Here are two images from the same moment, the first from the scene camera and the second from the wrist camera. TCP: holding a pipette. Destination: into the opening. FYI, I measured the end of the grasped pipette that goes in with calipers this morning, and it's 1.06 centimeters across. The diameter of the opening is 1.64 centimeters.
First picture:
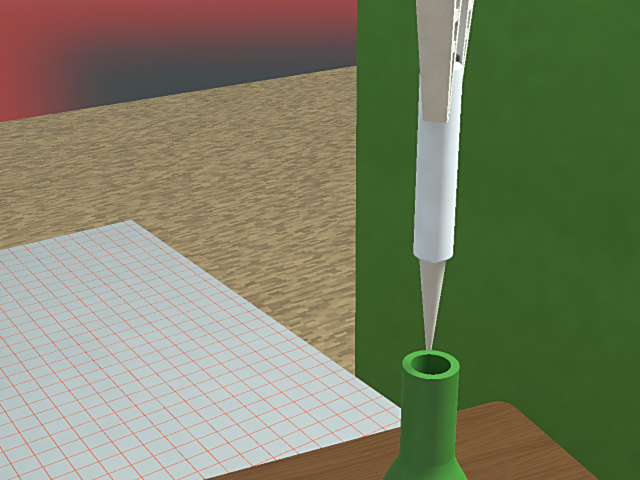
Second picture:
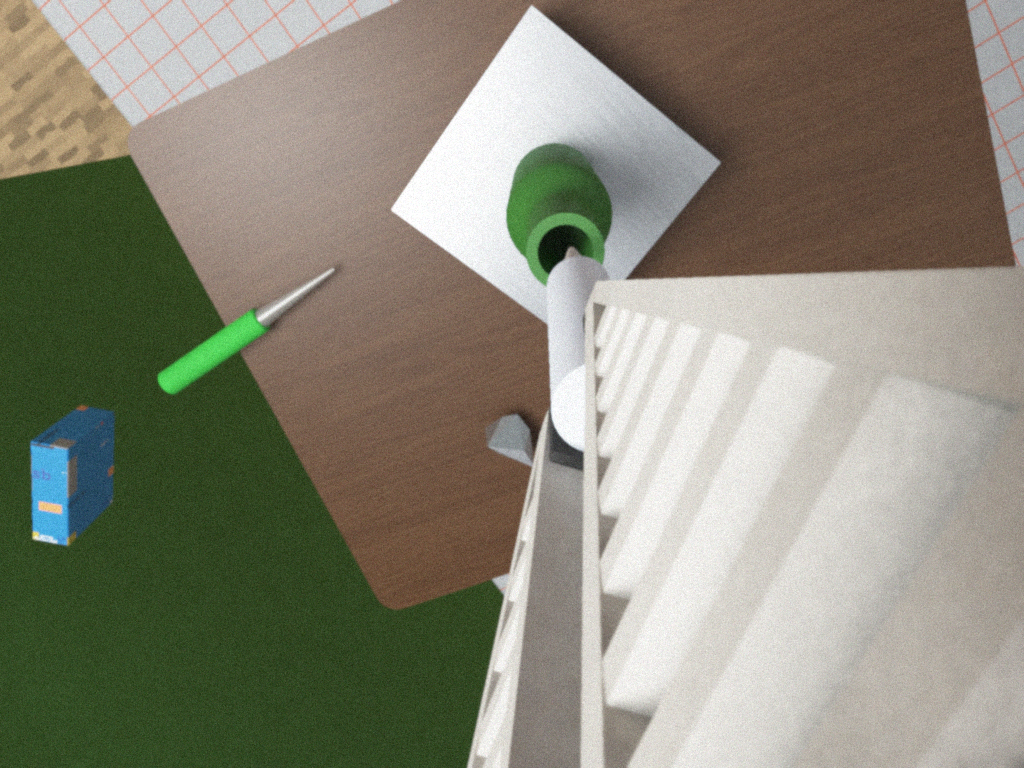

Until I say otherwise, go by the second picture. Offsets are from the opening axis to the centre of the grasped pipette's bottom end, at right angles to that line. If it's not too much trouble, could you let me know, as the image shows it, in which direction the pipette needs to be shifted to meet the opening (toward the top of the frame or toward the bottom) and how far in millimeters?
Toward the bottom of the frame, 2 mm

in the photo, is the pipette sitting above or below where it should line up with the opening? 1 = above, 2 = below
1

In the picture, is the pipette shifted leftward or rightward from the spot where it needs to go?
It's shifted rightward.

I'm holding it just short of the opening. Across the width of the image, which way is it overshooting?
To the right.
